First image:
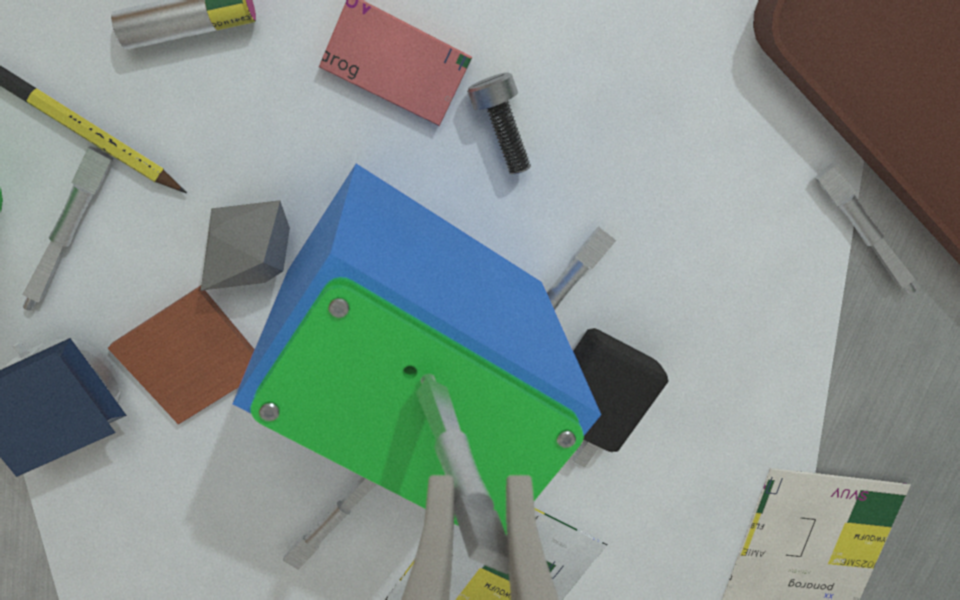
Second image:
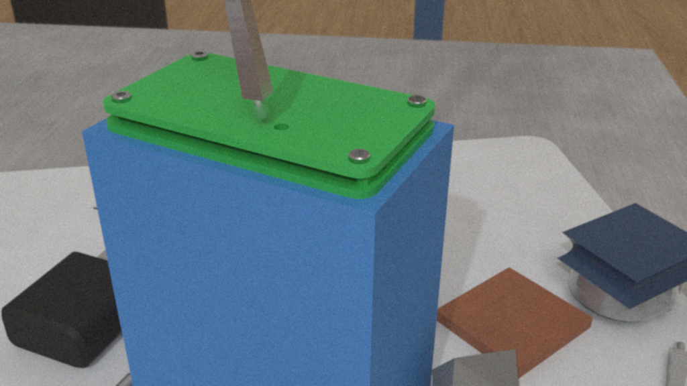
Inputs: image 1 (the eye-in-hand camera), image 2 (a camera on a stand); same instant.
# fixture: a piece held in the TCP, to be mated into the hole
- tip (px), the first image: (427, 379)
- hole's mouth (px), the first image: (410, 372)
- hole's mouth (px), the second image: (281, 126)
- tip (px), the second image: (262, 115)
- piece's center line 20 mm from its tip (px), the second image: (247, 47)
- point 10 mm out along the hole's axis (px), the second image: (280, 93)
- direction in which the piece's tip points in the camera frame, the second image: [0.14, 0.84, 0.53]
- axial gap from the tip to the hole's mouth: 3 mm
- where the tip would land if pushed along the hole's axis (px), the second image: (263, 126)
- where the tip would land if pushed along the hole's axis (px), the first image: (427, 374)
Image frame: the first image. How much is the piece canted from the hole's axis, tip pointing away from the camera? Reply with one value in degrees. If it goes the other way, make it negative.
-0.2
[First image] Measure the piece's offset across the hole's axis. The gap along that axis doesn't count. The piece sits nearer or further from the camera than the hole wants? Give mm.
Further, 1 mm.
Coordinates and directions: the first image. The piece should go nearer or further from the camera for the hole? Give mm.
Nearer, 1 mm.
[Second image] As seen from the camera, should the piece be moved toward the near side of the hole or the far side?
near
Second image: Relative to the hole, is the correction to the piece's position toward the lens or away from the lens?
Toward the lens
